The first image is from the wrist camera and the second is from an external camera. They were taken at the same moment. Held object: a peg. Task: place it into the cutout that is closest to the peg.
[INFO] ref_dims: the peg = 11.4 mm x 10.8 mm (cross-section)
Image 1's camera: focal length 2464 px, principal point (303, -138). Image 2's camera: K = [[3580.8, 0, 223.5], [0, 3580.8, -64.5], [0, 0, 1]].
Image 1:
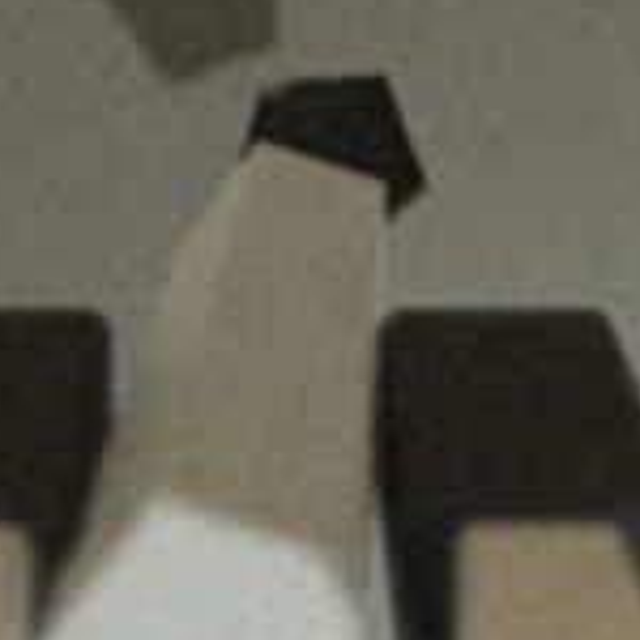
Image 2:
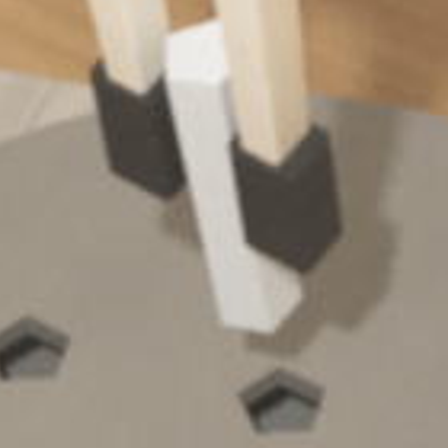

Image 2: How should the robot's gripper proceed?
Swing the peg's back end 7 degrees right, pivoting on its tip. Roll it 21 degrees counterclockwise, as seen from its back end. Move the peg 3 mm right and 1 mm towards the camera. Then guide it straight in.
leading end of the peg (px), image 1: (293, 245)
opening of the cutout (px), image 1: (328, 162)
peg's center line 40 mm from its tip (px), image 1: (235, 544)
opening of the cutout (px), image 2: (282, 402)
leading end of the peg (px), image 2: (258, 302)
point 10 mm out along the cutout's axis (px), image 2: (281, 356)
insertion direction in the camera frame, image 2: [0.02, 0.72, 0.69]
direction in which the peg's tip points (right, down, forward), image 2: [0.14, 0.70, 0.70]
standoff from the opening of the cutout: 21 mm
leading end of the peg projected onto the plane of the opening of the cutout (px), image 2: (260, 399)
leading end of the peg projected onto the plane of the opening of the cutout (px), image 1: (282, 184)
